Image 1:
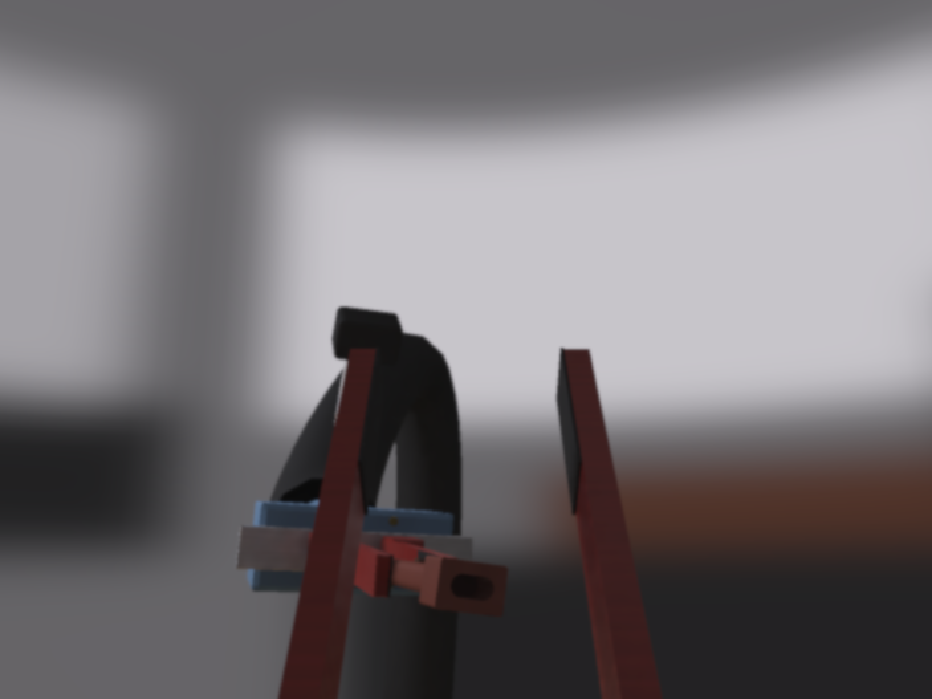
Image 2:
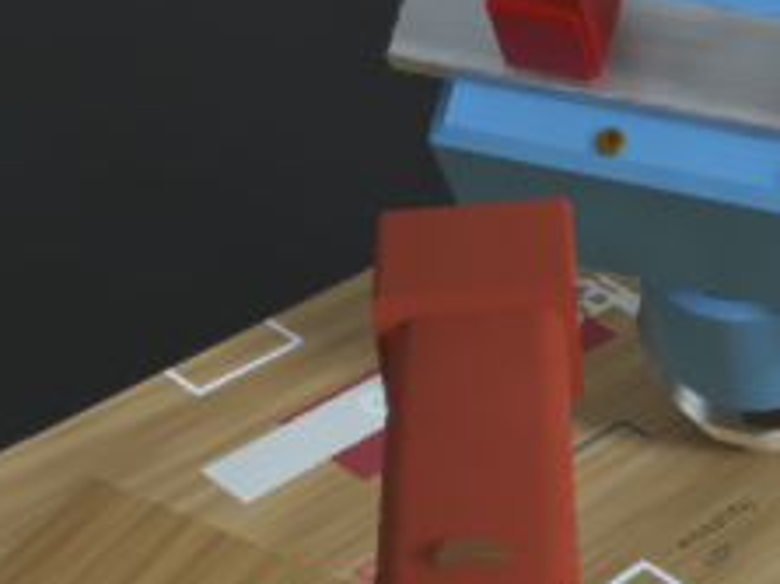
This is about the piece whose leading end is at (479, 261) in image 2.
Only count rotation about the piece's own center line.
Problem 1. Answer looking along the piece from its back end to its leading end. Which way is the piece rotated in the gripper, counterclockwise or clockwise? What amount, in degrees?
Counterclockwise, 5 degrees
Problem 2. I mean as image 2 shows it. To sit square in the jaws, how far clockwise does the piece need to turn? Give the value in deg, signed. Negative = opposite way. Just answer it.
+5
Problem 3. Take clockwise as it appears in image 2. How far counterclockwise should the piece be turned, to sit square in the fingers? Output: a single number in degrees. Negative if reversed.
-5
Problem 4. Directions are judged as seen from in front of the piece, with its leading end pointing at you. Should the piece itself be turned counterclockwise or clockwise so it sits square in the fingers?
Counterclockwise
